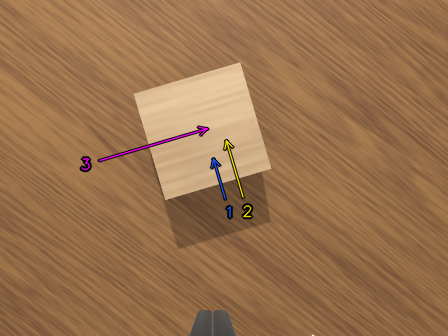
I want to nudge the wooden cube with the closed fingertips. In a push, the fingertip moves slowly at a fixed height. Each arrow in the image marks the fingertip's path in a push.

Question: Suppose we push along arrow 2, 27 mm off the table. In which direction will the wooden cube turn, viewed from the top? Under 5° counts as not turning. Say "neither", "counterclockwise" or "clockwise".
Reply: counterclockwise
